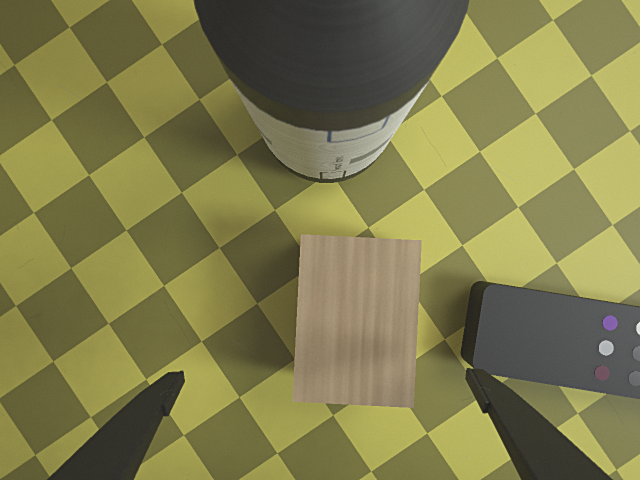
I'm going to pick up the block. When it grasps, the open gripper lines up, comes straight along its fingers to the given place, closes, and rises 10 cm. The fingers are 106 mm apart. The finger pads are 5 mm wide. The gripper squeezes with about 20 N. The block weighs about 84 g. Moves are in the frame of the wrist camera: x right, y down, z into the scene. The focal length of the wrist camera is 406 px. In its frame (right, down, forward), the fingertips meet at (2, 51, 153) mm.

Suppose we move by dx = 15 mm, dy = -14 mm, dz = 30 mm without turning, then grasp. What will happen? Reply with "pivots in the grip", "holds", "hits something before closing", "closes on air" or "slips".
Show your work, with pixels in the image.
Open fingertips: (239, 322) and (474, 319)
Their height above the table: 27 mm
Way in: clear.
The fingers overlap it by 12 mm from their tips.
Width at the pads: 51 mm
Once gripped, the pads press on it head-on.
Weight: about 84 g
Center of mass: (353, 313)
The pads can hold that.
Answer: holds

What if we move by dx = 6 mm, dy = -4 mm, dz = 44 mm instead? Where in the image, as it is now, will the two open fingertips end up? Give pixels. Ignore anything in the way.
(226, 336) and (444, 334)

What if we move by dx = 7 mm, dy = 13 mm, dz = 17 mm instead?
(213, 393) and (466, 391)

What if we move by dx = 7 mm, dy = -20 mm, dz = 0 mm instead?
(203, 322) and (484, 319)

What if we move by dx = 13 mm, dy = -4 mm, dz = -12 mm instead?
(209, 377) and (514, 374)

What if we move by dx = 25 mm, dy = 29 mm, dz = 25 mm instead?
(259, 424) and (501, 421)

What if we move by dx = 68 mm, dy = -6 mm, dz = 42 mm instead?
(354, 334) and (575, 332)
